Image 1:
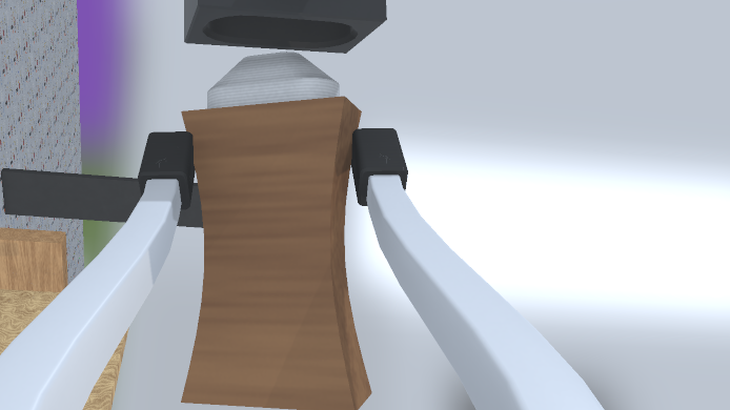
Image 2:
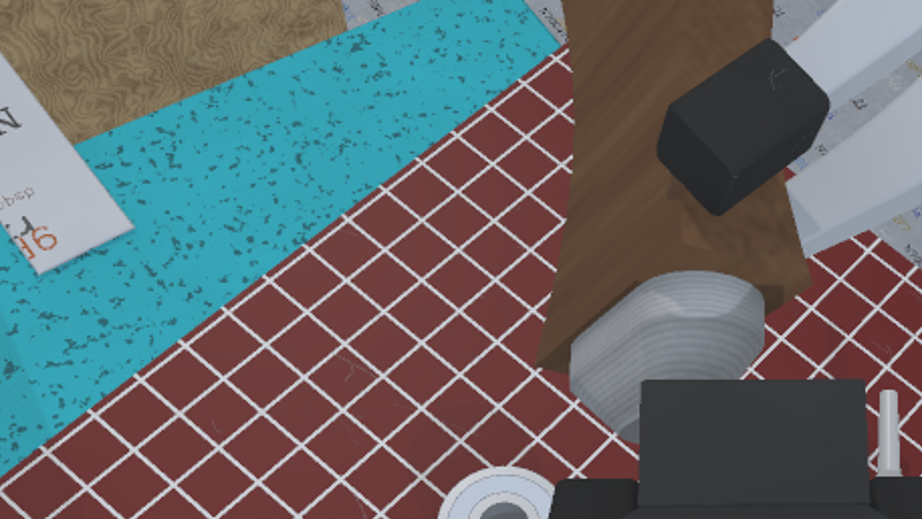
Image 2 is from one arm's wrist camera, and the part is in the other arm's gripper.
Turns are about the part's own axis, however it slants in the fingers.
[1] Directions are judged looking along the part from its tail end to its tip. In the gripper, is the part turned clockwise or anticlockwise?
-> Anticlockwise
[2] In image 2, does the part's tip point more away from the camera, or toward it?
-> Toward
